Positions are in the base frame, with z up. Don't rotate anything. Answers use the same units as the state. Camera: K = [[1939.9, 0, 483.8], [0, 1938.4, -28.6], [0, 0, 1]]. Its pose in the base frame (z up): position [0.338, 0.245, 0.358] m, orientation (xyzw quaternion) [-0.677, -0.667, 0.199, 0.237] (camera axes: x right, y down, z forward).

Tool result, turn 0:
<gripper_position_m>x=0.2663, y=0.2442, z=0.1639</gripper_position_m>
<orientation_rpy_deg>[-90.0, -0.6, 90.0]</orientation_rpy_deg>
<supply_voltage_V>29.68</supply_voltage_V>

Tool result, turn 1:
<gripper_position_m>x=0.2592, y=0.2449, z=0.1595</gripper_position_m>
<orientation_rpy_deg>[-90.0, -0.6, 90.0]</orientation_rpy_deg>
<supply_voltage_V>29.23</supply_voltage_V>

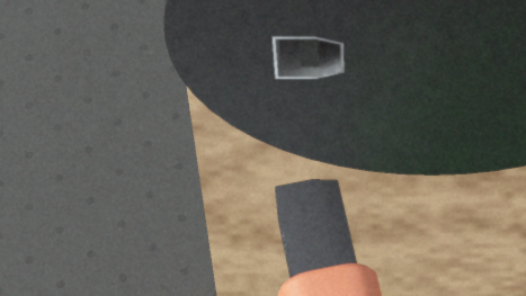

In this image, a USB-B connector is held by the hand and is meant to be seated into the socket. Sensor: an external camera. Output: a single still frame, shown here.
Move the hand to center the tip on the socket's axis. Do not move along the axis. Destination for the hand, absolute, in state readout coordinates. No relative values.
x=0.2592, y=0.2447, z=0.1601
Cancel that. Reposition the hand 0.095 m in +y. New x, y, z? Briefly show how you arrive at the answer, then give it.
Now at x=0.2592, y=0.2449, z=0.1595
Move by x=0.0000, y=0.0950, z=0.0000
x: 0.2592 + 0.0000 = 0.2592
y: 0.2449 + 0.0950 = 0.3399
z: 0.1595 + 0.0000 = 0.1595
Answer: x=0.2592, y=0.3399, z=0.1595
